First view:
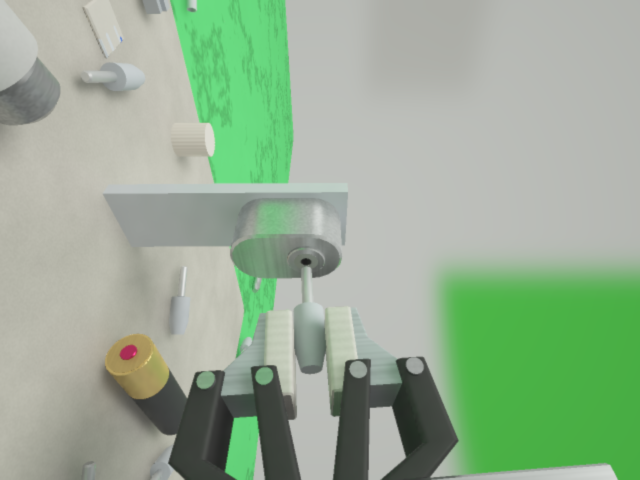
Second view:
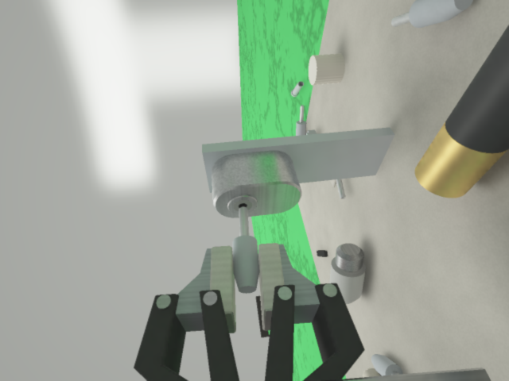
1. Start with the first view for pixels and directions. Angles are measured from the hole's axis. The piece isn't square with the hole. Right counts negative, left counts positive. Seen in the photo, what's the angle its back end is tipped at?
-4.0°
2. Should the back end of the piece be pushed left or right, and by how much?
Left, 4.0°
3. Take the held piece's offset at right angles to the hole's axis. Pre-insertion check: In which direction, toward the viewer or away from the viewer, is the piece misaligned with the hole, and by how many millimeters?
Away from the viewer, 1 mm
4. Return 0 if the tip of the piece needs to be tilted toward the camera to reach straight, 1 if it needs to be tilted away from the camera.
1
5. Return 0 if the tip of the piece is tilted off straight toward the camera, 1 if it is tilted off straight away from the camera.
0
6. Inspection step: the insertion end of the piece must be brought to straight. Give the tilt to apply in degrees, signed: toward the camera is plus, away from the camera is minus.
-2.3°
